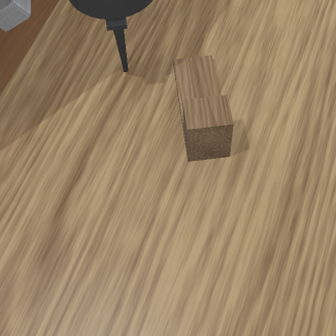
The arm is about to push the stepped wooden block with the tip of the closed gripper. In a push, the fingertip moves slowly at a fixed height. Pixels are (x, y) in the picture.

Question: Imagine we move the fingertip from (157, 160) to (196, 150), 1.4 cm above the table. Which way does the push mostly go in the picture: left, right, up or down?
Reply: right

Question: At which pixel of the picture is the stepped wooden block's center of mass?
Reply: (204, 116)

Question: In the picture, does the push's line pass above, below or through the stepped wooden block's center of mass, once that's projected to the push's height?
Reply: Below it

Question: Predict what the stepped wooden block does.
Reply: It slides, and turns counterclockwise by about 10° (seen from above).
